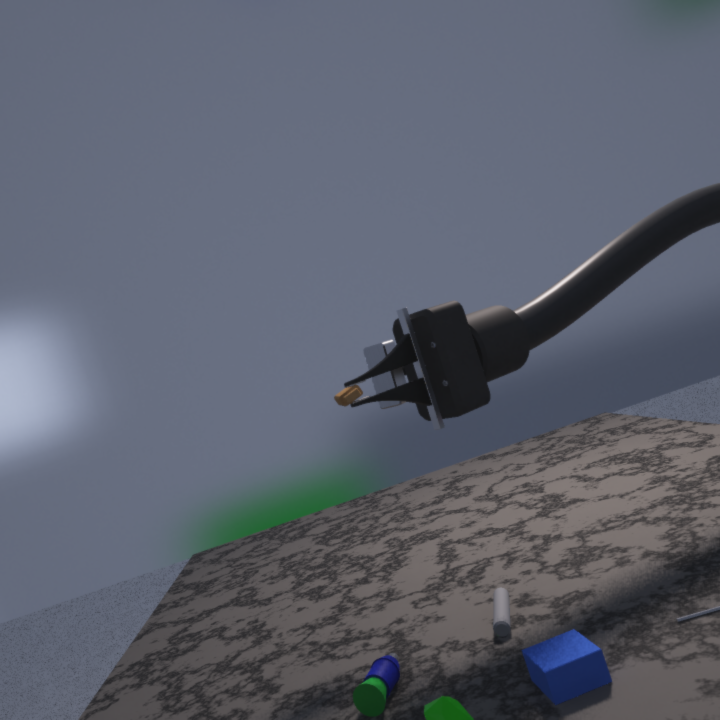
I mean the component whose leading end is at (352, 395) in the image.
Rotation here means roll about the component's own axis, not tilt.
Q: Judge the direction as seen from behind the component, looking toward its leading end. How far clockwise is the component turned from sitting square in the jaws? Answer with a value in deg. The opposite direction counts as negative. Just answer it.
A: 18
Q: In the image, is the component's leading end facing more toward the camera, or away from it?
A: Toward
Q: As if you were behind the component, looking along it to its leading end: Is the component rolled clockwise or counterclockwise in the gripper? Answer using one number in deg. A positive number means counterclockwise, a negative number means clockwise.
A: -18
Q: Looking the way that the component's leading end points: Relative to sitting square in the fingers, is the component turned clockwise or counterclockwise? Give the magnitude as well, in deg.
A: Clockwise, 18°
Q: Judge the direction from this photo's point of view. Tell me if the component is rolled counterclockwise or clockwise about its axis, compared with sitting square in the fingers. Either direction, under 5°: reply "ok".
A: Counterclockwise
